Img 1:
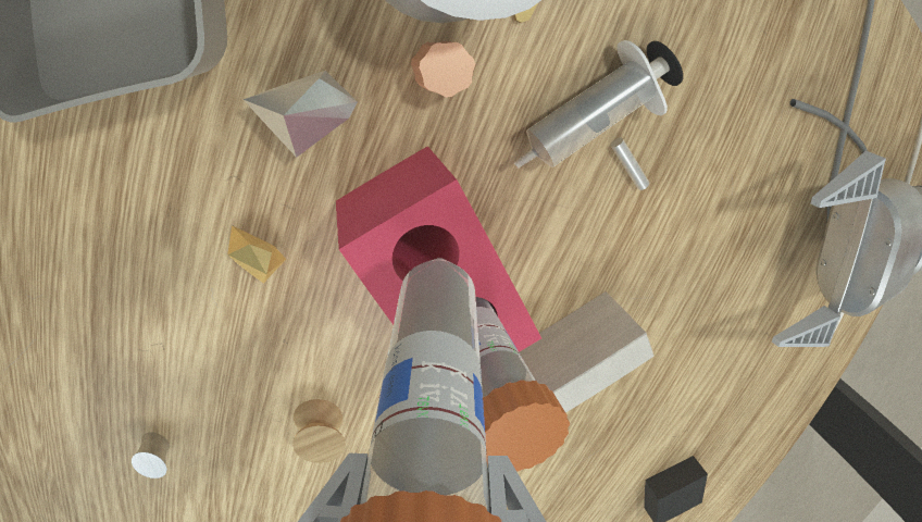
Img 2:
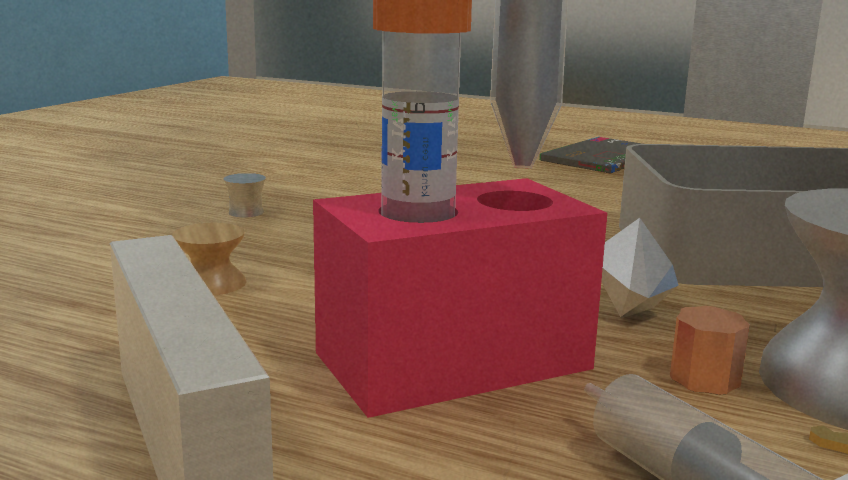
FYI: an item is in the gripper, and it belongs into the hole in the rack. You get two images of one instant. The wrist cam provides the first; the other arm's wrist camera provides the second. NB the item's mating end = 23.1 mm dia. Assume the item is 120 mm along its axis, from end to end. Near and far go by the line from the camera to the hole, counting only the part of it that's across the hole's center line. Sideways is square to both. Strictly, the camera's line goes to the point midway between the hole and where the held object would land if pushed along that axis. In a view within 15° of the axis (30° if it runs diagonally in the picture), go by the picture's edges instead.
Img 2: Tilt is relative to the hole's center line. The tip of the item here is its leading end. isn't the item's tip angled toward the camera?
yes

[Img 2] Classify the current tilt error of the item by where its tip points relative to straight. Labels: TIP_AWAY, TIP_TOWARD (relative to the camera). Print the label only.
TIP_TOWARD

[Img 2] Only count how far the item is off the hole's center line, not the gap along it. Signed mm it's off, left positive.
-2 mm

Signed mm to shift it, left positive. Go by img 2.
2 mm

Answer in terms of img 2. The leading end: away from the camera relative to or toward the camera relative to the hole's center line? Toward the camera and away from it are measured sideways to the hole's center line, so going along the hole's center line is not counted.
Toward
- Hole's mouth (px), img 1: (426, 257)
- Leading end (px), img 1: (439, 265)
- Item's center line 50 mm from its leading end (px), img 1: (434, 348)
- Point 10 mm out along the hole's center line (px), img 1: (431, 269)
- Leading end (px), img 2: (522, 168)
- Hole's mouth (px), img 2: (514, 200)
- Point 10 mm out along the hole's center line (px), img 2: (516, 170)
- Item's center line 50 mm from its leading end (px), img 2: (530, 11)
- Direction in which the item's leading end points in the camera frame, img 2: [-0.04, 1.00, 0.07]
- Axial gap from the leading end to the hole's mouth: 12 mm
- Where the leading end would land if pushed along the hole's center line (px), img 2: (520, 202)
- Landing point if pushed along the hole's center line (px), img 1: (433, 252)

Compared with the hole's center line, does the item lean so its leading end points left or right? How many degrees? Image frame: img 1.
Right, 12°
